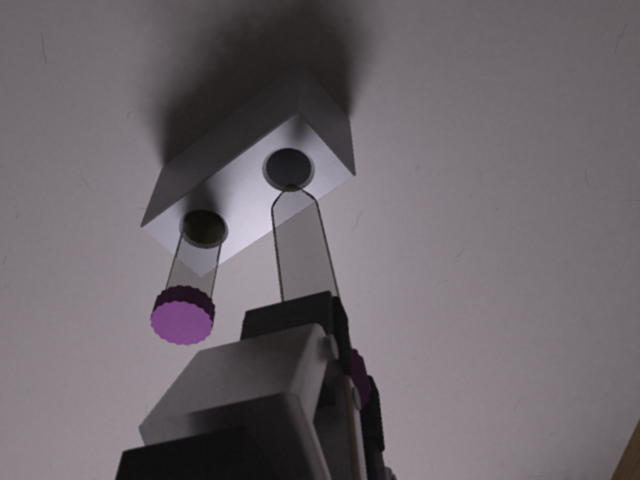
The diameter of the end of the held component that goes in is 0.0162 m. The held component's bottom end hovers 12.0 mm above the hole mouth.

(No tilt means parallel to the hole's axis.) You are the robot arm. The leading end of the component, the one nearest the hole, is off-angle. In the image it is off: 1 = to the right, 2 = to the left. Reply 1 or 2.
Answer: 2
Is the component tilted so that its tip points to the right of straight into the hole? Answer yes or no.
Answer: no
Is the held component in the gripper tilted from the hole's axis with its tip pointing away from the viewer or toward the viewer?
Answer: Away
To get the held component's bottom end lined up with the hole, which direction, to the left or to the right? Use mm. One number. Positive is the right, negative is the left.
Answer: -1.2
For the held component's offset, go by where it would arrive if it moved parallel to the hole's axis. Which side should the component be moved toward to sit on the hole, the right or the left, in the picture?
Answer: left
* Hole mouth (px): [288, 169]
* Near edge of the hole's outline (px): [289, 149]
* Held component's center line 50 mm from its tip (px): [306, 277]
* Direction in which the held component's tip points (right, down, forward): [-0.12, -0.57, 0.81]
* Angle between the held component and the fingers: 7°
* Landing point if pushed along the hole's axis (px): [291, 171]
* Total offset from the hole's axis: 1.3 mm
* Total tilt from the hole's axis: 7°
